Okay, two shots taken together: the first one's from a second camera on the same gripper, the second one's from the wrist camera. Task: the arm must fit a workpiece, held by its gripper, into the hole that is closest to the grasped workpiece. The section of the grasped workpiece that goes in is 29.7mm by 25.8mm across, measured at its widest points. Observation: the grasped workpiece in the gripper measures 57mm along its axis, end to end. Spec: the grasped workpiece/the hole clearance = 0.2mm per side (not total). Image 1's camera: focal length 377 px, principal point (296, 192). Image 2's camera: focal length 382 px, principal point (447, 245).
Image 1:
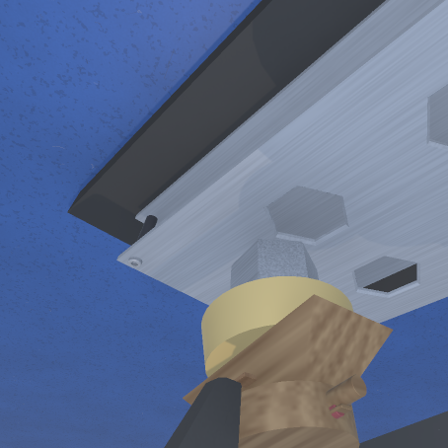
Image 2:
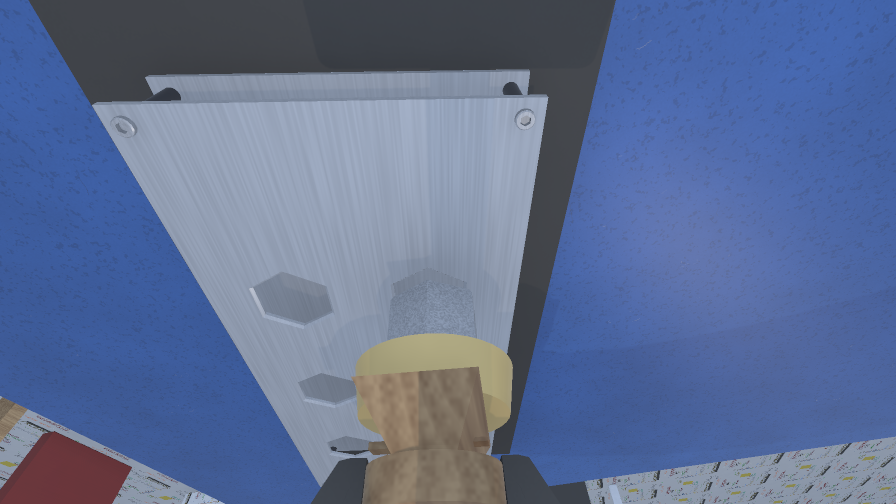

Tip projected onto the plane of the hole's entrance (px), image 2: (434, 273)

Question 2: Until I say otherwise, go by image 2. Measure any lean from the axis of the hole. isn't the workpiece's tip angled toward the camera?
yes

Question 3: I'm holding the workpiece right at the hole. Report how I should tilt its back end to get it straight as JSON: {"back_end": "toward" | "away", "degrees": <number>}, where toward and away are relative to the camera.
{"back_end": "toward", "degrees": 8}
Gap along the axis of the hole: 15 mm
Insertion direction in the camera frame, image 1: [0.01, -0.69, 0.73]
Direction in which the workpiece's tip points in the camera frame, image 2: [-0.02, -0.73, 0.68]
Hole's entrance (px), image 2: (429, 298)

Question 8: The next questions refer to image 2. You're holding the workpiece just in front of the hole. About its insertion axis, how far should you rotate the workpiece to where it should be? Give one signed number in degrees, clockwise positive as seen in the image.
+7°

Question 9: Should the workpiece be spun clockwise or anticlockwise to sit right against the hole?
clockwise
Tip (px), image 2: (434, 305)
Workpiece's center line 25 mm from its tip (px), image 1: (279, 330)
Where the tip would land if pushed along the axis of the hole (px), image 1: (276, 231)
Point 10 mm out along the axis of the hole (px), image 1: (307, 239)
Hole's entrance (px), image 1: (307, 217)

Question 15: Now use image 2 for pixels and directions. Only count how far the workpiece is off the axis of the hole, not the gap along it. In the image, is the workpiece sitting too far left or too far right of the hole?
Right

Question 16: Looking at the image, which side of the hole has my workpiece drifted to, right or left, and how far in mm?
Right, 2 mm

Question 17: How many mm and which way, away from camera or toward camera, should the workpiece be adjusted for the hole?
13 mm away from the camera.

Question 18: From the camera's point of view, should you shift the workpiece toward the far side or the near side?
The far side
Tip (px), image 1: (274, 264)
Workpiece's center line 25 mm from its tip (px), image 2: (434, 378)
